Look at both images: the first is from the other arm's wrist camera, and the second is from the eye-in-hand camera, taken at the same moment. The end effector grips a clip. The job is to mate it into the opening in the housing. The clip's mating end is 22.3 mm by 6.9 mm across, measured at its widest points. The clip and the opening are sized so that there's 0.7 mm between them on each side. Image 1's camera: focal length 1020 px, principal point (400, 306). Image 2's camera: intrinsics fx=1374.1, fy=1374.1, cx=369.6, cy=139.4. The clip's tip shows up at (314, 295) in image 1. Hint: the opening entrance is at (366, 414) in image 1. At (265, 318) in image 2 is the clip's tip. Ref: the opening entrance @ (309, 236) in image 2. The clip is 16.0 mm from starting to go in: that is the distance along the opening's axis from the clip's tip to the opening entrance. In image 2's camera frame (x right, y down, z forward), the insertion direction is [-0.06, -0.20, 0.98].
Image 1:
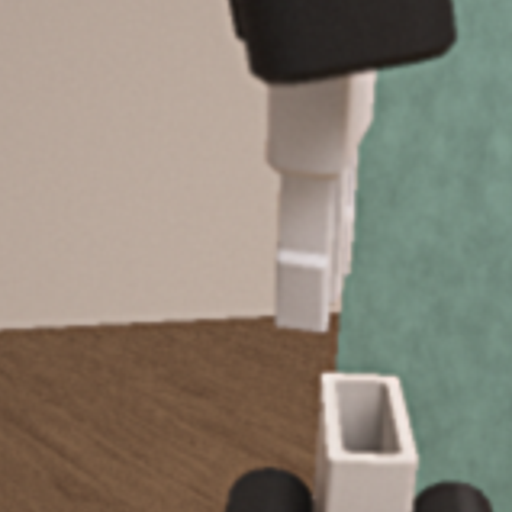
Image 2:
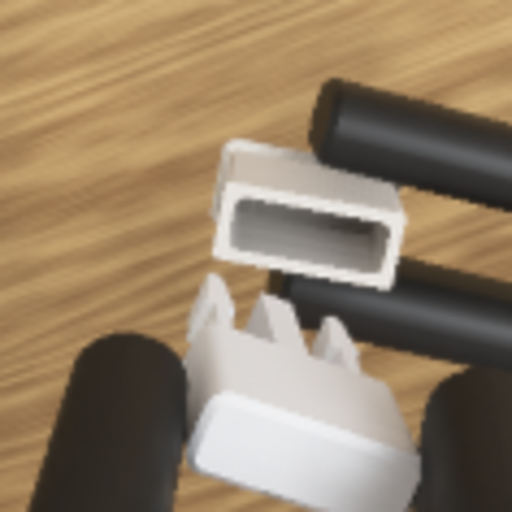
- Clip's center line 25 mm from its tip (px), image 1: (323, 126)
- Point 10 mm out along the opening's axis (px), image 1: (372, 350)
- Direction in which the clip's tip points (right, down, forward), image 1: [-0.08, 0.88, 0.46]
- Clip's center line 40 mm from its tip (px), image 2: (304, 451)
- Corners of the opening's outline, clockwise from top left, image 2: (236, 195), (392, 224), (381, 276), (226, 248)
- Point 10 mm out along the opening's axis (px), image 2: (310, 254)
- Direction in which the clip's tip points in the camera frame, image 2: [-0.18, -0.24, 0.95]
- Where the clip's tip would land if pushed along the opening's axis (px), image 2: (266, 283)
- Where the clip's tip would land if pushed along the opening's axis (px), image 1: (307, 397)
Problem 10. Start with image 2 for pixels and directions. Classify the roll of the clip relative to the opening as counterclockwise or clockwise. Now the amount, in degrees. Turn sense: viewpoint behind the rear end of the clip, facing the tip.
Clockwise, 12°
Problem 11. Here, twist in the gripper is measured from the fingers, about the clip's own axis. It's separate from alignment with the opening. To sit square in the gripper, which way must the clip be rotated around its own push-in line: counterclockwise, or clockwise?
It must be rotated counterclockwise, by 17 degrees.
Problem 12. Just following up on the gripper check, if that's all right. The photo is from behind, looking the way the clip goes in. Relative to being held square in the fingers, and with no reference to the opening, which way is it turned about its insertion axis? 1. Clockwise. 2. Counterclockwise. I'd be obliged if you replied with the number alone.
1
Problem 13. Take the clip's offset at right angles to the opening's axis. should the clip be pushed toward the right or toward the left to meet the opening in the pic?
toward the right
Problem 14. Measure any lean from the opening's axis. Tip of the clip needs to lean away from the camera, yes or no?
Yes
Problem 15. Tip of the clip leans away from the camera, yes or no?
No
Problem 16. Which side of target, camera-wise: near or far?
Far.
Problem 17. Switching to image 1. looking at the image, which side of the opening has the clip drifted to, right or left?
left
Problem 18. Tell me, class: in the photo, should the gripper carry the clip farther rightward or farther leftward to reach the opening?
It should carry it farther rightward.
